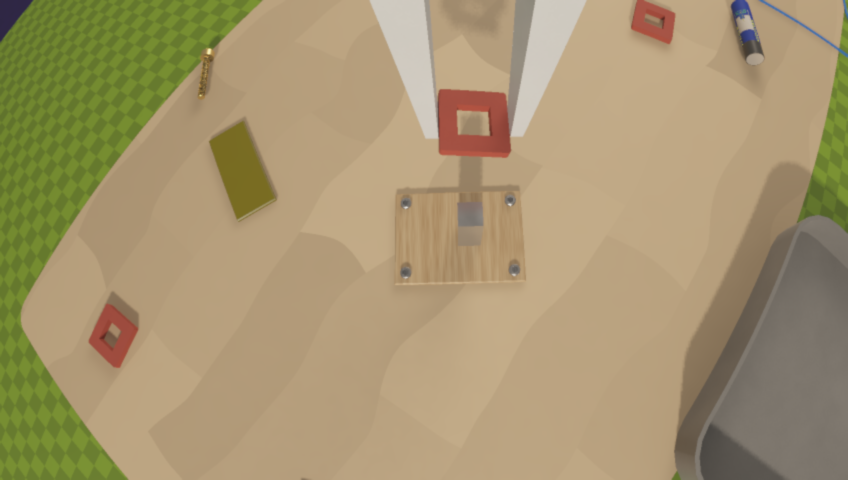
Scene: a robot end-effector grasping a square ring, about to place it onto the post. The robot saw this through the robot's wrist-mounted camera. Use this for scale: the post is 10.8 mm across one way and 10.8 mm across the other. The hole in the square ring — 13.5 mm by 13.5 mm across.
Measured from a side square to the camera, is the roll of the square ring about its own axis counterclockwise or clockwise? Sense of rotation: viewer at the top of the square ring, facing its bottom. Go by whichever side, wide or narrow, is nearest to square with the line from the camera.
counterclockwise
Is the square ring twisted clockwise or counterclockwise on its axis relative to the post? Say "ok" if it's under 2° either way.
ok
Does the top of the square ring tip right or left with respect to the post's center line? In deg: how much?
9° right
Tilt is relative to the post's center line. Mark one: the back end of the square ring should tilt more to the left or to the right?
left
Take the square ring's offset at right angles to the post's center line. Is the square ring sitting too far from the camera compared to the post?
Yes
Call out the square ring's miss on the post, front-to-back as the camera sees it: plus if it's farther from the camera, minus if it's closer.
+29 mm
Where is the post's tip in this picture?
(470, 214)
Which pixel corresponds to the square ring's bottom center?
(472, 125)
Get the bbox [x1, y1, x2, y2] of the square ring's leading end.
[437, 94, 508, 158]
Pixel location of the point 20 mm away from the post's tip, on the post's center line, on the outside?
(471, 197)
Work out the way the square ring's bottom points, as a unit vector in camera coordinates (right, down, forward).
[-0.08, 0.26, 0.96]
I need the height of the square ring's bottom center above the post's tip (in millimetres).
24
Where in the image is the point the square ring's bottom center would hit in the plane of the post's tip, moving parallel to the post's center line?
(471, 152)
